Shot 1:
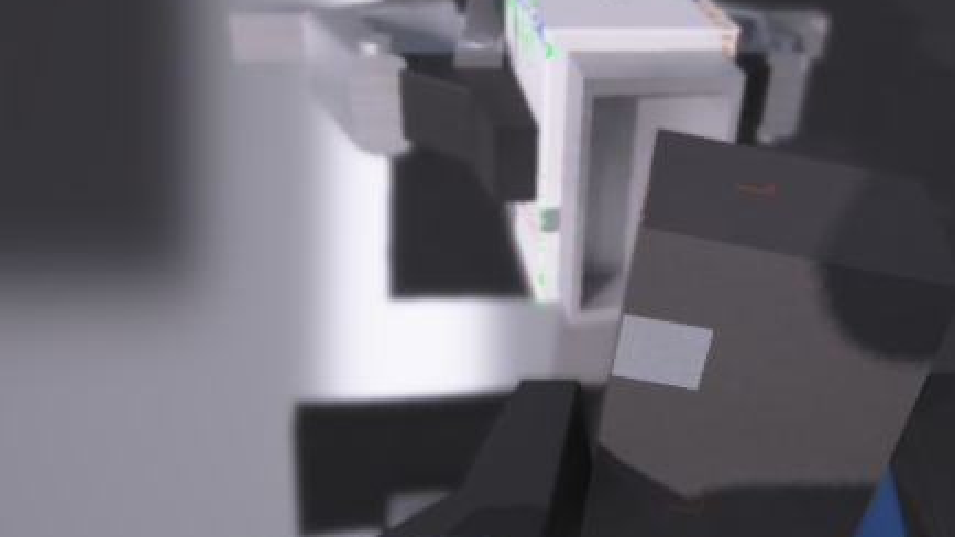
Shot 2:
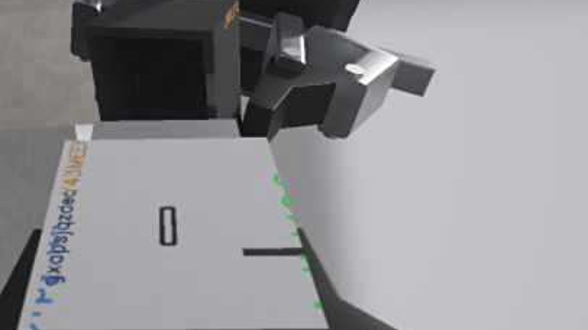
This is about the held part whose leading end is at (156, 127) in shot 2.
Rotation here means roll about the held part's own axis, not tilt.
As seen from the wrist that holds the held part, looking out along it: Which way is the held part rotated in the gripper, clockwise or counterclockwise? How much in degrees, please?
14° clockwise
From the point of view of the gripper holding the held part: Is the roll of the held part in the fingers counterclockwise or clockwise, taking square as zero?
Clockwise
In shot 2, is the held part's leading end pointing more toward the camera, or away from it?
Toward
